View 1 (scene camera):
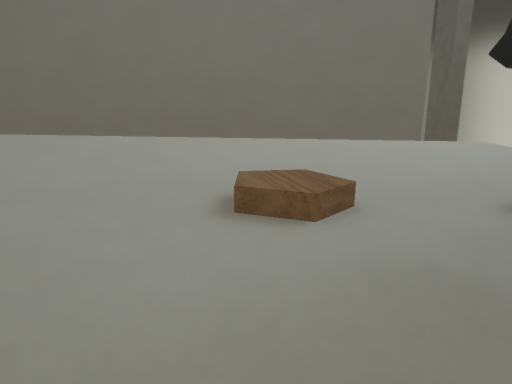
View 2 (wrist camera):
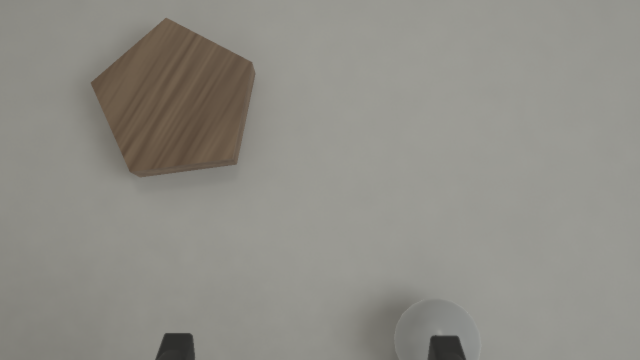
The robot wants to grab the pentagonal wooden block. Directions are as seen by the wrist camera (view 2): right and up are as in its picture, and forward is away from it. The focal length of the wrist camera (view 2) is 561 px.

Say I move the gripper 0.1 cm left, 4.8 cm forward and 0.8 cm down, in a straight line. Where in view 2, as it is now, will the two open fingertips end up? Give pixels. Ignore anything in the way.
(223, 326) and (399, 328)

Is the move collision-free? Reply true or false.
false

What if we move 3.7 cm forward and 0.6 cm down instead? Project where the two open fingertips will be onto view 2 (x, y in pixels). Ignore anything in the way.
(219, 330) and (406, 332)
